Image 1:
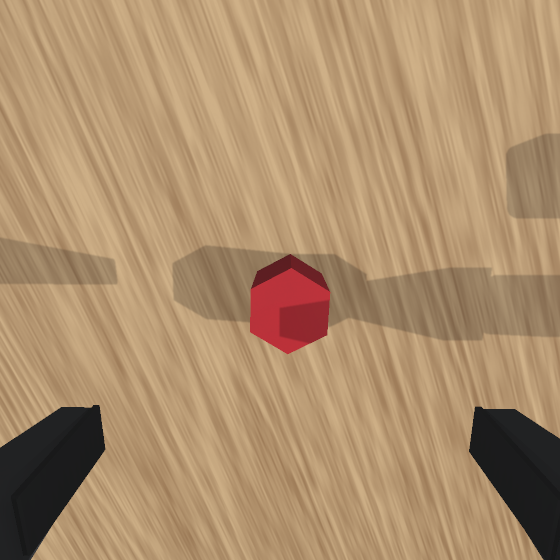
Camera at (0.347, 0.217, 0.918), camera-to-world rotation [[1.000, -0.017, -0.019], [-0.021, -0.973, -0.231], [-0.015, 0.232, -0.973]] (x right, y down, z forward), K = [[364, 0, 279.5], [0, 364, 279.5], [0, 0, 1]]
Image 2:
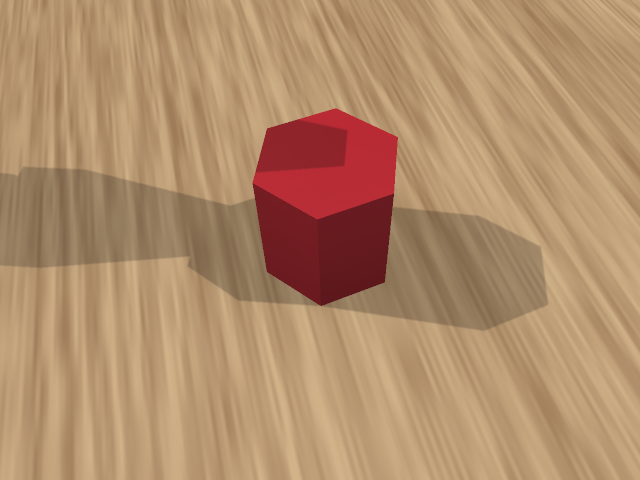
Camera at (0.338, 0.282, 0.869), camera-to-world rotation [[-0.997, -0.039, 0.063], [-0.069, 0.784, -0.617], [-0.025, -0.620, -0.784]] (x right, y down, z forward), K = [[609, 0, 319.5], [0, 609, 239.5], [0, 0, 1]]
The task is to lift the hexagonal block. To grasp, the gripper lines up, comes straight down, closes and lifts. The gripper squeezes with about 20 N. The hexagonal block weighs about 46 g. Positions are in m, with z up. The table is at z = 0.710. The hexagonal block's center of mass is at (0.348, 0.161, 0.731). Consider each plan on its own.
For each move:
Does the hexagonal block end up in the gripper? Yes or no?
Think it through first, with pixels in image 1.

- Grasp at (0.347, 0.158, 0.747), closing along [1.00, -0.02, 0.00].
Open fingertips: (192, 316) and (384, 316)
Their height above the table: 0.037 m
Way in: clear.
The fingers overlap it by 0.004 m from their tips.
Width at the pads: 0.037 m
Once gripped, the pads press on it head-on.
Weight: about 46 g
Center of mass: (289, 300), 0.003 m horizontally from the middle of where it's gripped
The pads can hold that.
Answer: Yes

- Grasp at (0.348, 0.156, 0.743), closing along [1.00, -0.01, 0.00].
Open fingertips: (196, 316) and (384, 315)
Their height above the table: 0.033 m
Way in: clear.
The fingers overlap it by 0.008 m from their tips.
Width at the pads: 0.037 m
Once gripped, the pads press on it head-on.
Weight: about 46 g
Center of mass: (289, 300), 0.004 m horizontally from the middle of where it's gripped
The pads can hold that.
Answer: Yes

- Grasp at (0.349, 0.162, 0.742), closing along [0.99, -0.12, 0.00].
Open fingertips: (198, 295) and (385, 314)
Their height above the table: 0.032 m
Way in: clear.
The fingers overlap it by 0.009 m from their tips.
Width at the pads: 0.037 m
Once gripped, the pads press on it head-on.
Weight: about 46 g
Center of mass: (289, 300), 0.001 m horizontally from the middle of where it's gripped
The pads can hold that.
Answer: Yes

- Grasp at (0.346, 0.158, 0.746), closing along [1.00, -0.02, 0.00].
Open fingertips: (190, 315) and (381, 315)
Their height above the table: 0.036 m
Way in: clear.
The fingers overlap it by 0.005 m from their tips.
Width at the pads: 0.037 m
Once gripped, the pads press on it head-on.
Weight: about 46 g
Center of mass: (289, 300), 0.003 m horizontally from the middle of where it's gripped
The pads can hold that.
Answer: Yes

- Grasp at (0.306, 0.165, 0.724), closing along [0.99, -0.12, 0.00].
Open fingertips: (127, 283) and (298, 299)
Their height above the table: 0.014 m
Way in: a finger hits the hexagonal block at (301, 328).
Answer: No

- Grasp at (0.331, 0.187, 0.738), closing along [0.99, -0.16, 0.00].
Open fingertips: (159, 241) and (348, 267)
Their height above the table: 0.028 m
Way in: clear.
The fingers overlap it by 0.013 m from their tips.
They only catch its edge, so the first finger pushes it aside.
Answer: No

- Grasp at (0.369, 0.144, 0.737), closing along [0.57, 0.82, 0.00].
Open fingertips: (280, 399) and (385, 259)
Their height above the table: 0.027 m
Way in: clear.
The fingers overlap it by 0.014 m from their tips.
They only catch its edge, so the first finger pushes it aside.
Answer: No

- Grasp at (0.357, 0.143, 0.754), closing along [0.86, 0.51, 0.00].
Open fingertips: (228, 396) and (397, 301)
Their height above the table: 0.044 m
Way in: clear.
Between the pads: nothing. They close 0.003 m short of it.
Answer: No
